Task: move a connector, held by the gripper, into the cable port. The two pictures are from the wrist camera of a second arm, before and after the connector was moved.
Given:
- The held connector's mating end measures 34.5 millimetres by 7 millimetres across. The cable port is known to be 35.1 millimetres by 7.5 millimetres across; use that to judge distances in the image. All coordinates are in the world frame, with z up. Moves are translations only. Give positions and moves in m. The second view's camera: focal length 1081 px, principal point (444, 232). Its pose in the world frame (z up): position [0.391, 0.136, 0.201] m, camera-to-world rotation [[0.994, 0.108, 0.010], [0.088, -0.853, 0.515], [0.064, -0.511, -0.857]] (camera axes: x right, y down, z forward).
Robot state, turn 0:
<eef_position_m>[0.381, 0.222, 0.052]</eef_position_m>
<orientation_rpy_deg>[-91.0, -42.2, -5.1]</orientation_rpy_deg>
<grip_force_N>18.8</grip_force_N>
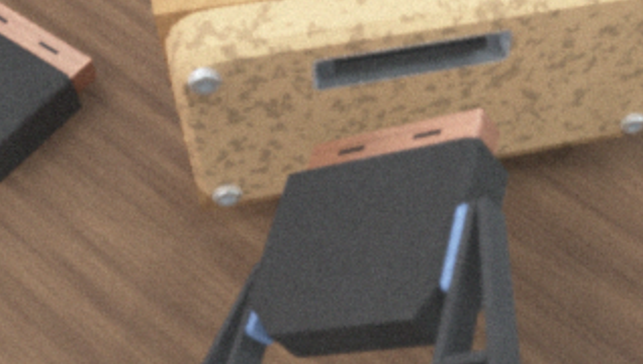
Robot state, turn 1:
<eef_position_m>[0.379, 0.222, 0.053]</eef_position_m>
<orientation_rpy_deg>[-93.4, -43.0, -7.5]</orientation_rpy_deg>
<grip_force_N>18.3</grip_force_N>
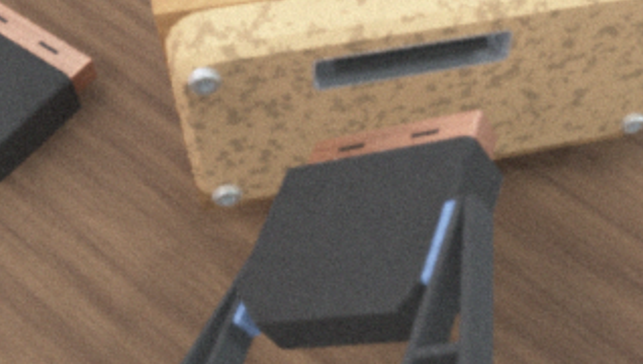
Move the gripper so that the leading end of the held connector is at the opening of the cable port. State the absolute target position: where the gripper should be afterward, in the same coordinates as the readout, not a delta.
[0.379, 0.238, 0.054]

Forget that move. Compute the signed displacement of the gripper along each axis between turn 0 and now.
[-0.002, 0.000, 0.001]
